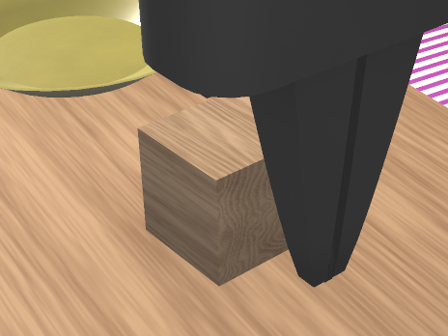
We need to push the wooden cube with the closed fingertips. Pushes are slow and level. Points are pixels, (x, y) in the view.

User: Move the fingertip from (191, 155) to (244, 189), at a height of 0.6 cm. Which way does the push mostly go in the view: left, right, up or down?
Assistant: right

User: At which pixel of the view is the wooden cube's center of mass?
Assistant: (227, 184)

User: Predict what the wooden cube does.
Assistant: It slides, and turns clockwise by about 5° (seen from above).
